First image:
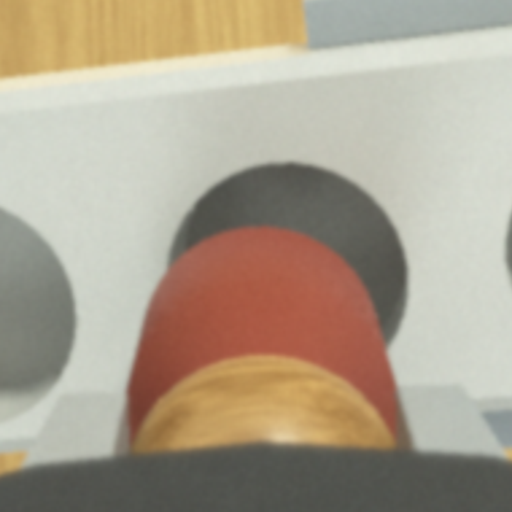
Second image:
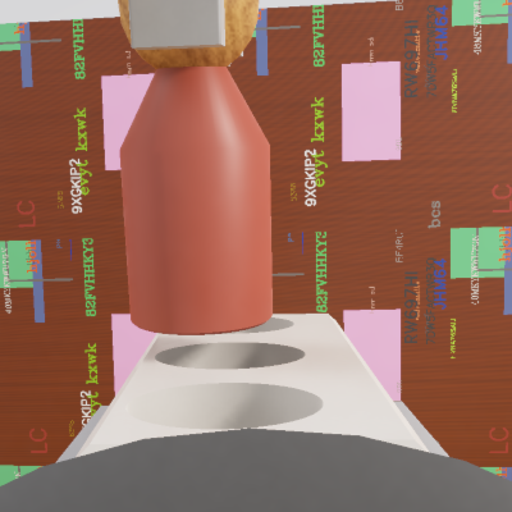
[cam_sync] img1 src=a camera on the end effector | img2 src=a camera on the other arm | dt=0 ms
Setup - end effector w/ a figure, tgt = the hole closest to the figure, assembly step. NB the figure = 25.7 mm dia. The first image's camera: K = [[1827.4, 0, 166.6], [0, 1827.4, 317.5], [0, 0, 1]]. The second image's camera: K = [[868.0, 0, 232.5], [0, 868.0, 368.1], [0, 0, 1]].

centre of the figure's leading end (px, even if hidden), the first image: x=259, y=342
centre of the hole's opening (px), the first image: x=286, y=282
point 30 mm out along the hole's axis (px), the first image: x=262, y=348
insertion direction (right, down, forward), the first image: [0.14, -0.23, 0.96]
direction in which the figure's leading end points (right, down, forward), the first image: [0.04, -0.22, 0.97]
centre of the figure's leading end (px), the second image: x=201, y=318
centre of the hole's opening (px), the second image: x=230, y=354
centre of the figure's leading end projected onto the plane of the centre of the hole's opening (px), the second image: x=202, y=352
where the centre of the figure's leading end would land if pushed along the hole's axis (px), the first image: x=264, y=329

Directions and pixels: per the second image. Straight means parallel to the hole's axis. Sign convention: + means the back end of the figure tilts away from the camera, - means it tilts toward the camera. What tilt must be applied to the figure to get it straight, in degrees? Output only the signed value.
+5

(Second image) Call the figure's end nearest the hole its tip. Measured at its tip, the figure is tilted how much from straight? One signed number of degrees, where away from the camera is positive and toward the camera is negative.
+5°

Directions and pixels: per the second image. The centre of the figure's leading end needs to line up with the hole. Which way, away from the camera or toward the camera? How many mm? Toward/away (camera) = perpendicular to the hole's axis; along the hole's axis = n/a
toward, 3 mm

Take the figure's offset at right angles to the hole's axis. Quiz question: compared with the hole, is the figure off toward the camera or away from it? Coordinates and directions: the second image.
Away from it

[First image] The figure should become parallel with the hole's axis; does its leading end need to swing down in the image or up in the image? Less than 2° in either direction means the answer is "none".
none
